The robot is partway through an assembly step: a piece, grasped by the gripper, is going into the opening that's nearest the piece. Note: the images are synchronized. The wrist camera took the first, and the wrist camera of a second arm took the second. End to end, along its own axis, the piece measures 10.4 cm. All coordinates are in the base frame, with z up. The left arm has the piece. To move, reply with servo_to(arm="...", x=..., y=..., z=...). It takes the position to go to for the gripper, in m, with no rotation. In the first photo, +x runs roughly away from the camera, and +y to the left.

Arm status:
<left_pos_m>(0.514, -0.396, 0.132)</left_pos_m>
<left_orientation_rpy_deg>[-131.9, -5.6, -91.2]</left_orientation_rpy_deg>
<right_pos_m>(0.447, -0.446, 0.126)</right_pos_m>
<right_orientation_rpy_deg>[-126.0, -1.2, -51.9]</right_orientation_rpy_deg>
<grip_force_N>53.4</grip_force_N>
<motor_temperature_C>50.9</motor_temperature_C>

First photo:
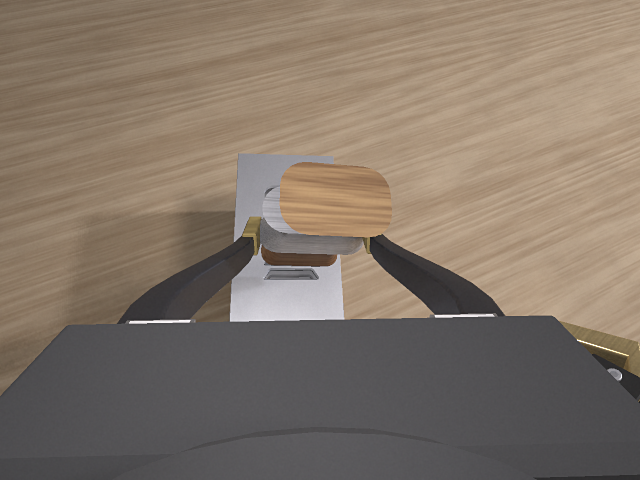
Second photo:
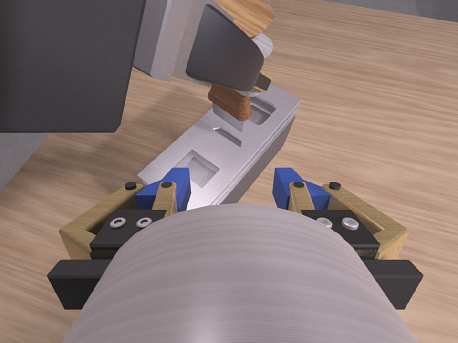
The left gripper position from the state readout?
(0.514, -0.396, 0.132)
